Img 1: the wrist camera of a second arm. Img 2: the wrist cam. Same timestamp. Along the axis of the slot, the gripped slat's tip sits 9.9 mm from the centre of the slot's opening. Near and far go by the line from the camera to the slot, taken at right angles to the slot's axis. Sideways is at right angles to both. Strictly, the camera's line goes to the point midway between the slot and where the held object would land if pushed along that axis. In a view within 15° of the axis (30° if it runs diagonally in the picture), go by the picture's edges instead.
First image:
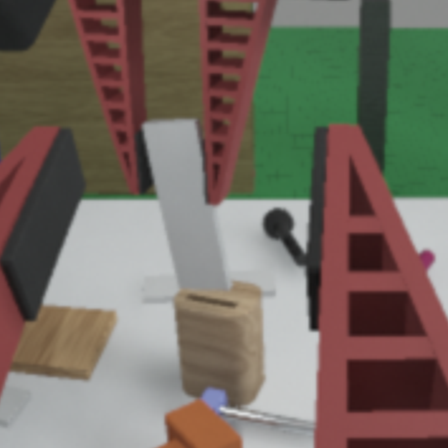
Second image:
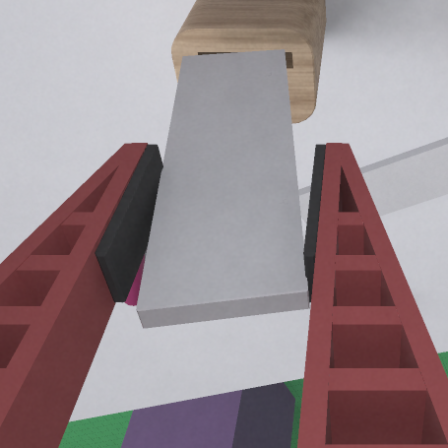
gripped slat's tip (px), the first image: x=205, y=287
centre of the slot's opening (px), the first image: x=211, y=301
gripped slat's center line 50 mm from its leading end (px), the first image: x=181, y=173
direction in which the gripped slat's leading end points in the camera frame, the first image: [0.12, 0.93, 0.35]
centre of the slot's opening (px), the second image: x=245, y=60
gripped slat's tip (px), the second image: x=235, y=60
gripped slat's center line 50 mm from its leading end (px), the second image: x=229, y=205
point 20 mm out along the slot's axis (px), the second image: x=231, y=103
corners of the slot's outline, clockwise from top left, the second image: x=197, y=52, x=292, y=52, x=293, y=68, x=200, y=68
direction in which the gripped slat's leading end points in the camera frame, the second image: [-0.15, -0.61, 0.78]
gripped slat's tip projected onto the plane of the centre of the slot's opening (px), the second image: x=242, y=40
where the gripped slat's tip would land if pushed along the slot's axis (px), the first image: x=207, y=307
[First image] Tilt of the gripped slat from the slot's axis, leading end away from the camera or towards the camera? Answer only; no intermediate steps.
towards
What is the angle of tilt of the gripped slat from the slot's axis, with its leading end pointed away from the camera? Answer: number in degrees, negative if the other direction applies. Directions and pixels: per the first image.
-4
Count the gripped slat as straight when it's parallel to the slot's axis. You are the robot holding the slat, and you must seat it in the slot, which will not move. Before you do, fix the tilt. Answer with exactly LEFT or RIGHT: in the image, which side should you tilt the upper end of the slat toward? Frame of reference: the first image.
RIGHT
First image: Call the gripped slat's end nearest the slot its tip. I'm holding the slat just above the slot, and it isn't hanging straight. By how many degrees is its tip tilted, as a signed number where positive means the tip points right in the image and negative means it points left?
8°
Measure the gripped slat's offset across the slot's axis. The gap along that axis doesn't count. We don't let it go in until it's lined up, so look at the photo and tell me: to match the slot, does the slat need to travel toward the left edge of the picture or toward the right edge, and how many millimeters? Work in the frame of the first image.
Toward the right edge, 2.0 mm
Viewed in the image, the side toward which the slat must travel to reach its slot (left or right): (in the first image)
Right
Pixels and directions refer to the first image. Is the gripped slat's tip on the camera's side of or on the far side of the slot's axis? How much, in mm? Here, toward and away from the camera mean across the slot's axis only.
camera's side, 4.9 mm
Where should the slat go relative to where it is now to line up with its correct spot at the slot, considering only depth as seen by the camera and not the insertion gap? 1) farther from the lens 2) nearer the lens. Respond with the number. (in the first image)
1
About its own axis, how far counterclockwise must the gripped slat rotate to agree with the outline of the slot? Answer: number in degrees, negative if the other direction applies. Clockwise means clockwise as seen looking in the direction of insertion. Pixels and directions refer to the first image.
0
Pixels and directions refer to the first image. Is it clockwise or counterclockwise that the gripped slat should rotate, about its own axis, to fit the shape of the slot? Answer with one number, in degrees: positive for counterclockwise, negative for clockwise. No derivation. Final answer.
0
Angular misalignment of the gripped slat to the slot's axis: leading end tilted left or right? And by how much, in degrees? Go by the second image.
left, 8°
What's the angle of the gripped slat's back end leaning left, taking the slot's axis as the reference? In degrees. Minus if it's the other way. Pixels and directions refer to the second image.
-8
